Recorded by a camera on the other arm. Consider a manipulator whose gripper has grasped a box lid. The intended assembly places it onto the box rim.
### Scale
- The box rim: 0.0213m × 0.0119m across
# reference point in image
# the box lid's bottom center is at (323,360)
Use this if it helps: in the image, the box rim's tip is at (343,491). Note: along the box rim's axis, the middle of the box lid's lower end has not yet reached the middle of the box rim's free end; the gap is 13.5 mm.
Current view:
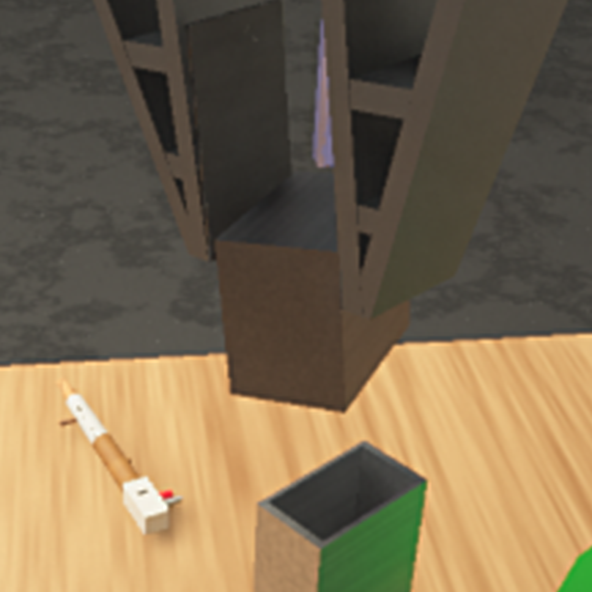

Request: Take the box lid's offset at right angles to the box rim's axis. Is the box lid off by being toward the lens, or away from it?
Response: Away from the lens, 11.2 mm.

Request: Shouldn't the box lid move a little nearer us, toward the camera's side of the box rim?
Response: Yes

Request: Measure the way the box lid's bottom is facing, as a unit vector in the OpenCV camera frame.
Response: [0.10, 0.86, 0.50]

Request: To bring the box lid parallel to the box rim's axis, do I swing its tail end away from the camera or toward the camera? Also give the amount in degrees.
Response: toward, 5.3 degrees

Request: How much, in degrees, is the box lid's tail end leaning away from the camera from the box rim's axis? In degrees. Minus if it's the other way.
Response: 5.3

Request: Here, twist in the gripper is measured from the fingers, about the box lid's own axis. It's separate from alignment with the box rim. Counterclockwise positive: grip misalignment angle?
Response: +22.6°

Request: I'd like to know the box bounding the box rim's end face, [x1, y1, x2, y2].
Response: [256, 439, 428, 549]

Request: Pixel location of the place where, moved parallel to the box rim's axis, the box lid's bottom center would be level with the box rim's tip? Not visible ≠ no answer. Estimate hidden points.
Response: (317,438)

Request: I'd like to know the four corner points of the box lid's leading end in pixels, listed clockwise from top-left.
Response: (303,314), (409,327), (345,415), (229,396)

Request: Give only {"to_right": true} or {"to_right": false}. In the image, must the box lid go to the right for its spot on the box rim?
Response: {"to_right": true}

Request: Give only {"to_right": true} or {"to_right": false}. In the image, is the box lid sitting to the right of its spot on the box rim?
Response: {"to_right": false}

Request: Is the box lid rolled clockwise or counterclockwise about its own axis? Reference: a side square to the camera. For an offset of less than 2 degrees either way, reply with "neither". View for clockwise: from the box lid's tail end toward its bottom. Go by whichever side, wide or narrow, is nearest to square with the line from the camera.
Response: clockwise

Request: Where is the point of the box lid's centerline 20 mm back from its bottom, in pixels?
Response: (316,222)

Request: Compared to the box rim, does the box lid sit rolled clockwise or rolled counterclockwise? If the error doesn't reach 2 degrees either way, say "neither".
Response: counterclockwise

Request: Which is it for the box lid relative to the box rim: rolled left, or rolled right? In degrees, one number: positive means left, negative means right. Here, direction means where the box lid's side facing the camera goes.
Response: -22.6

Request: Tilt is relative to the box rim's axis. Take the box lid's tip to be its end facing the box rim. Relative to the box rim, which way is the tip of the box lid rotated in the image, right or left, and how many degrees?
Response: Right, 6.4 degrees

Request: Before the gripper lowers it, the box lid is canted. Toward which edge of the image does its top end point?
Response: Left
